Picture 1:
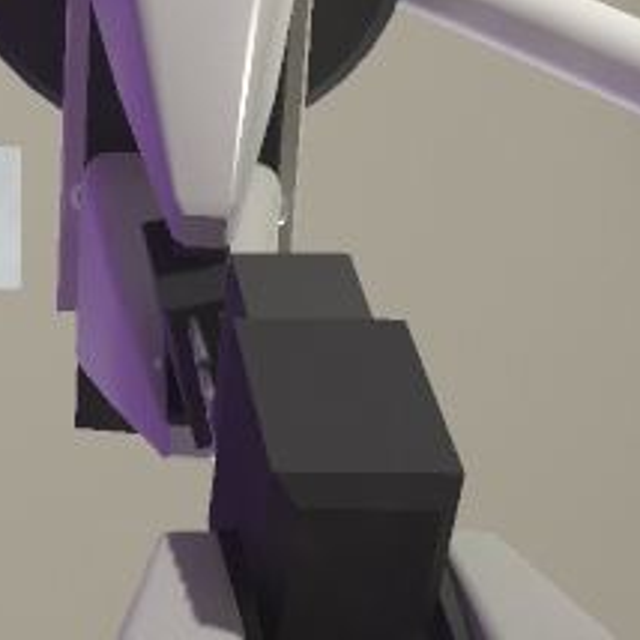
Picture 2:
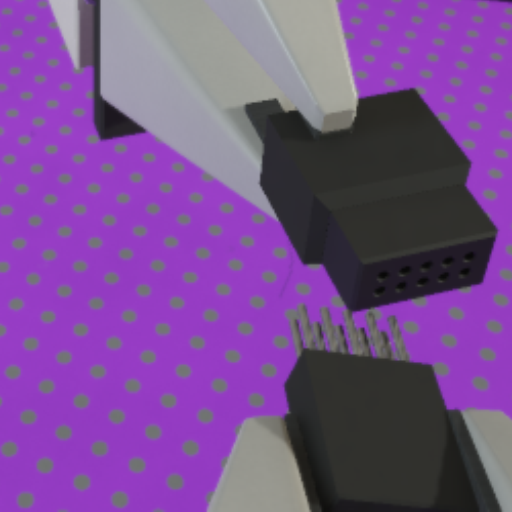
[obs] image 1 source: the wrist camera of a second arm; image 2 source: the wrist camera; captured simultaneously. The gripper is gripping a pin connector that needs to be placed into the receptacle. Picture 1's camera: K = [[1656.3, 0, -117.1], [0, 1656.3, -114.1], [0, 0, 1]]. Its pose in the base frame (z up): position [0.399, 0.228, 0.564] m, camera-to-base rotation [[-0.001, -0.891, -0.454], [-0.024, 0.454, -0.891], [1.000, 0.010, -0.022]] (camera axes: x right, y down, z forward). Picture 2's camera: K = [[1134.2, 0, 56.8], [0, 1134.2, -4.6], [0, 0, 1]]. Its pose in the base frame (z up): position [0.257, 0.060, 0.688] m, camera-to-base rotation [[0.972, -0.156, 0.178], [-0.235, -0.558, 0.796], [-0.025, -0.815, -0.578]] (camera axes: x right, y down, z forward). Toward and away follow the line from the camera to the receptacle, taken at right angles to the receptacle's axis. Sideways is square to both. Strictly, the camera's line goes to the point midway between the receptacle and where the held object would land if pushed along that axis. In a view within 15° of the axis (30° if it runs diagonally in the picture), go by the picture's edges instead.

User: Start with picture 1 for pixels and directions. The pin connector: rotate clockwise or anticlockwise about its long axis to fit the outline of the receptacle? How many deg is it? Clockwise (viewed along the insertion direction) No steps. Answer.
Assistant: Anticlockwise, 14°
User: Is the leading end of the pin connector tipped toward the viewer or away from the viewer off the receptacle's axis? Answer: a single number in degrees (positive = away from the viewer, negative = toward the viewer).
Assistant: -12
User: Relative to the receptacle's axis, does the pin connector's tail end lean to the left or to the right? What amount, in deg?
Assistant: Left, 3°
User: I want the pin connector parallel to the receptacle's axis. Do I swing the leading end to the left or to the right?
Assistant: Left
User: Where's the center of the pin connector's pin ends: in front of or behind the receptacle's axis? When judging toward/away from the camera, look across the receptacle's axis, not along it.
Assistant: Behind
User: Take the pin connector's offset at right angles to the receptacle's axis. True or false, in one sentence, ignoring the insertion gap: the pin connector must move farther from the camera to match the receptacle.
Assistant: False, it must not move farther from the camera.
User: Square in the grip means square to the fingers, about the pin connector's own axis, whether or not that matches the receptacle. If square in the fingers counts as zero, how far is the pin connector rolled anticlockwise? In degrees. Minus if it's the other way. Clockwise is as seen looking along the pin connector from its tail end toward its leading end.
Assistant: -14
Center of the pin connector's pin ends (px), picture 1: (233, 418)
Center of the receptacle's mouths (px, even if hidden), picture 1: (276, 335)
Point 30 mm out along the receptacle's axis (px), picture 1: (211, 106)
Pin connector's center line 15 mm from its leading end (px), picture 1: (201, 322)
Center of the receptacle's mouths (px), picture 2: (424, 274)
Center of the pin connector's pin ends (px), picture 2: (342, 320)
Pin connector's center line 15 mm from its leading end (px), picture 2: (377, 447)
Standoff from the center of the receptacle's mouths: 2 mm
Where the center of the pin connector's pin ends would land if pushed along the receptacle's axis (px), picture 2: (334, 305)
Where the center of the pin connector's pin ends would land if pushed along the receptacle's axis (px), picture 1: (237, 436)
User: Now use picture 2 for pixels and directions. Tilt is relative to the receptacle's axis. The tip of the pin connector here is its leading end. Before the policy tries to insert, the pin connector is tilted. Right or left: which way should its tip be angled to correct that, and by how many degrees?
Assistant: Left, 11 degrees
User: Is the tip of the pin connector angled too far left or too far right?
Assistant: Too far right
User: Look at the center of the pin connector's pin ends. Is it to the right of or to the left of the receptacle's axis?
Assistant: Left
